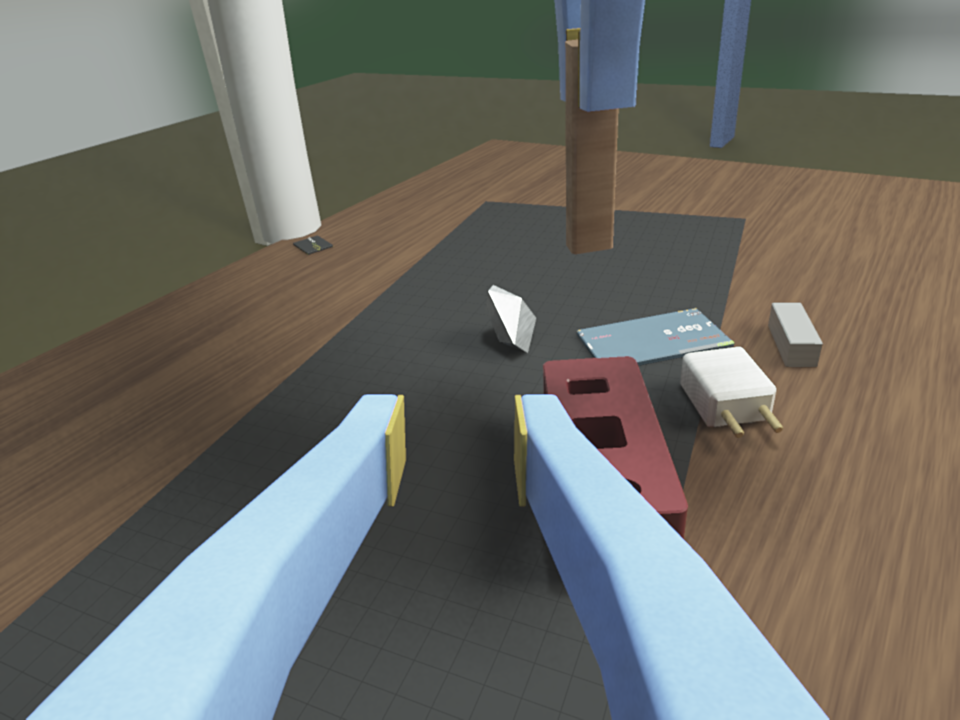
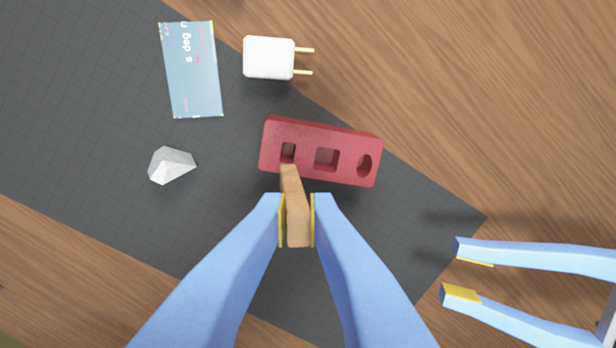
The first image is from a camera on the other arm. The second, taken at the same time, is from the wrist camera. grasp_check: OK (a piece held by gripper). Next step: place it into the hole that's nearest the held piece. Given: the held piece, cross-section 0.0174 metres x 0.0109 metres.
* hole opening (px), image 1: (587,385)
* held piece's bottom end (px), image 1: (589,245)
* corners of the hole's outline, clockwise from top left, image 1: (566,379), (605,377), (609,391), (569,394)
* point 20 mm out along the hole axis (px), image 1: (587,349)
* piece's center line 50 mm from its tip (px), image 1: (591,123)
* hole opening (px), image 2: (287,153)
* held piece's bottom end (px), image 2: (288,176)
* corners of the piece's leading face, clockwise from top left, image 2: (279,164), (296,164), (296,188), (280,189)
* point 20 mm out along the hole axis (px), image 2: (287,159)
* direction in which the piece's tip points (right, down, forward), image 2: [-0.12, -0.29, 0.95]
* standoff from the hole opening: 70 mm
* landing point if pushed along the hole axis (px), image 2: (287,153)
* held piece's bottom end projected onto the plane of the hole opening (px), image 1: (587,385)
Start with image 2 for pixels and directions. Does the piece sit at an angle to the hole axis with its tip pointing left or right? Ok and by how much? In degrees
left, 4°
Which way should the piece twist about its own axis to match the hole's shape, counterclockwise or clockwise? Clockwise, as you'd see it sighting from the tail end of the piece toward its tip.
clockwise
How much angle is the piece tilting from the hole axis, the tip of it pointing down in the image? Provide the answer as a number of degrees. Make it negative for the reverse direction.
-1
